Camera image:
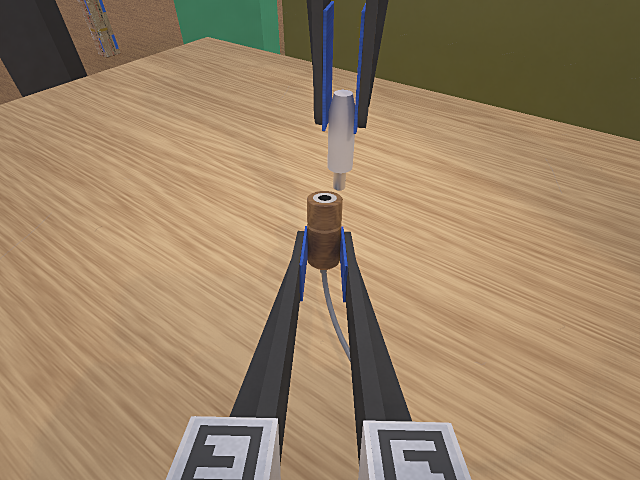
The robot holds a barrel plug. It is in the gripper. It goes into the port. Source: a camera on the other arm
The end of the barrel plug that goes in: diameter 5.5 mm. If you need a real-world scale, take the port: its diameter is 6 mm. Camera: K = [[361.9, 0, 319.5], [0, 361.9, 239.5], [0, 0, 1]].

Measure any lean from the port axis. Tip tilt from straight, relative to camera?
9.8° away from the camera.
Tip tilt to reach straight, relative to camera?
9.8° toward the camera.
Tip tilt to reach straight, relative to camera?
9.8° toward the camera.
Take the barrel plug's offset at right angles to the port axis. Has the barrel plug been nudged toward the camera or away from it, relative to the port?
Away from it
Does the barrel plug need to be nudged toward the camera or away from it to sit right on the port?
Toward it
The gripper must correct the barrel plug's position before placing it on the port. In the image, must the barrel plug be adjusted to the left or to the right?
To the left
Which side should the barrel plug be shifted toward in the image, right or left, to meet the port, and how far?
Left, 6.1 mm
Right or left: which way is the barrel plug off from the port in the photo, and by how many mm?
Right, 6.1 mm
